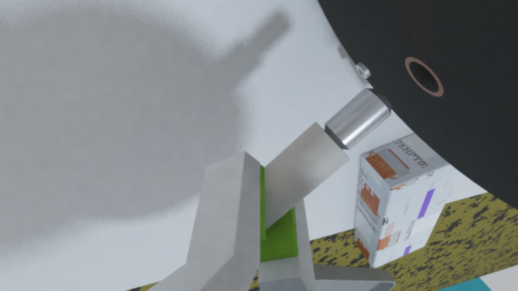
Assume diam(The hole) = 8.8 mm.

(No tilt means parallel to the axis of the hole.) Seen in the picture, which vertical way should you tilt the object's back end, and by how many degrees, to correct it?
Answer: Up, 3°
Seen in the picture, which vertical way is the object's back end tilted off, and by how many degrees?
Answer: Down, 3°
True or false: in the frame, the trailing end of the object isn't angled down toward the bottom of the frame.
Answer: False
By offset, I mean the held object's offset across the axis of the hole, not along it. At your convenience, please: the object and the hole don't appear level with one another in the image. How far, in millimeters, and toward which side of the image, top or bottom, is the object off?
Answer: Toward the top, 2 mm
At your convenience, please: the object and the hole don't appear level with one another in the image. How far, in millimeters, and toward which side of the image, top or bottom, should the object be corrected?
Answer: Toward the bottom, 2 mm
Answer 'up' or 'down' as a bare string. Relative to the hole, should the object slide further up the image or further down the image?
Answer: down
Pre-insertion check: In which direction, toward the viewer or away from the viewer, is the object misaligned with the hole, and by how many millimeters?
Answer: Toward the viewer, 2 mm
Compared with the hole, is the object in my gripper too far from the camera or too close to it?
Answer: It's too close to the camera.
